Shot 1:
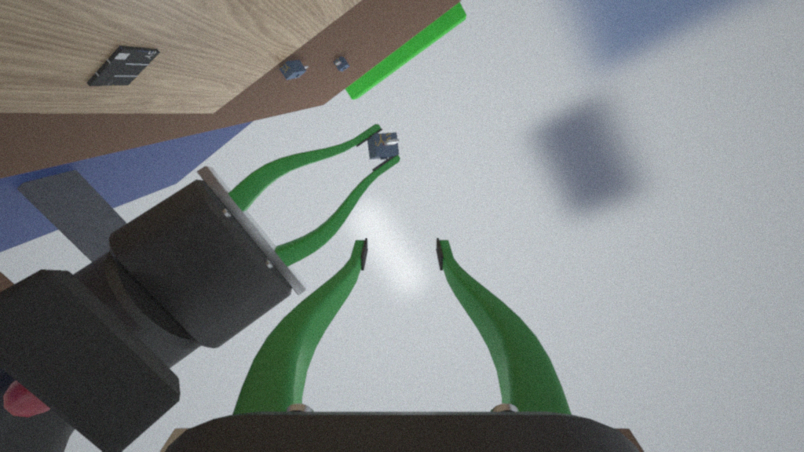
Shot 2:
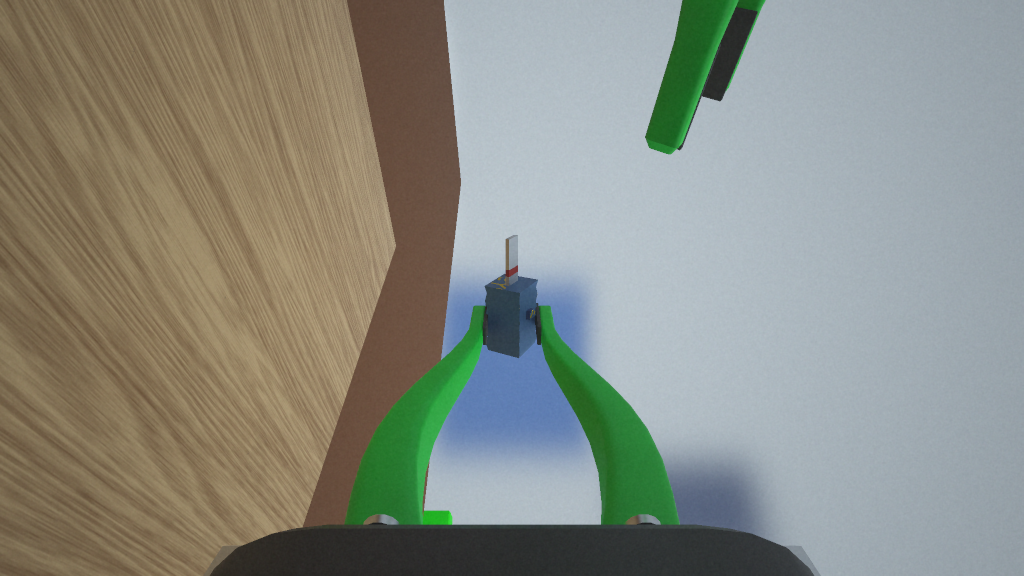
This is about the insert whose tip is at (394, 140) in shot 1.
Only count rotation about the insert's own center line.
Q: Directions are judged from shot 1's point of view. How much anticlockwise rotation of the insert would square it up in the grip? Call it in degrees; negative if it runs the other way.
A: 28

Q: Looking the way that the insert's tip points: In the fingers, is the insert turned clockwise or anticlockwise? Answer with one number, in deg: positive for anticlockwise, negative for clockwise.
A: 28

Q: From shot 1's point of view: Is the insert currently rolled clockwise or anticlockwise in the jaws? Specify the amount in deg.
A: clockwise, 28°
